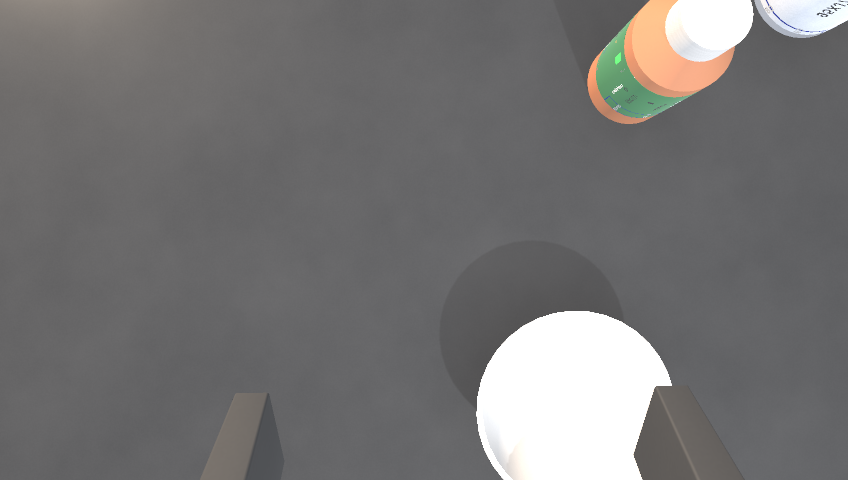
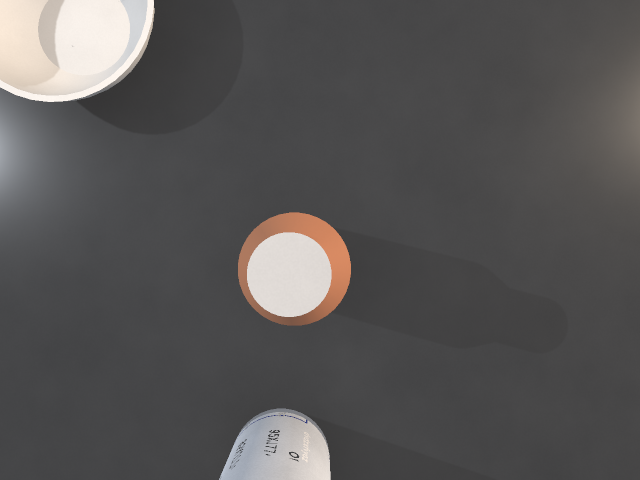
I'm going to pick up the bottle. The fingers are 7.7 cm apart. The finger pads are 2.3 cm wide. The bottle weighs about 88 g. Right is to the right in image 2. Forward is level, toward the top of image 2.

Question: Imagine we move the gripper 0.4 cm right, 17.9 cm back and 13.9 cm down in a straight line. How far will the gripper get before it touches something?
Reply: About 21.4 cm
